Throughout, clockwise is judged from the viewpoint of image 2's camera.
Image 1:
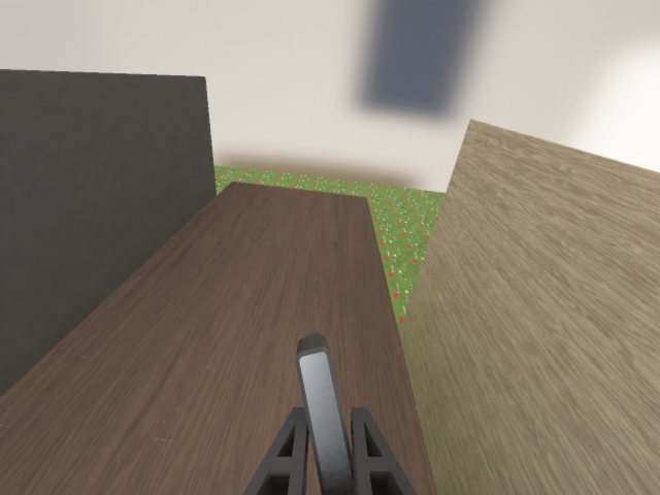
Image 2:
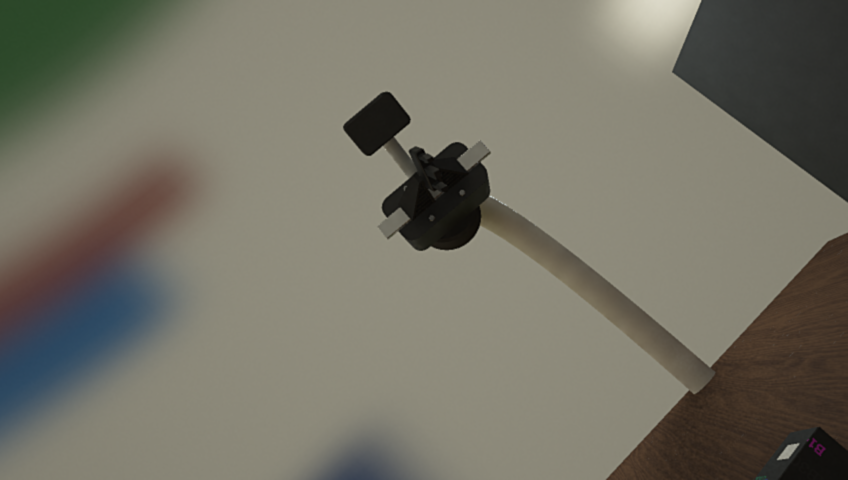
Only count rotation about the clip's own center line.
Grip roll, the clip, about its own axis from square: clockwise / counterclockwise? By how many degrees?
Clockwise, 12°
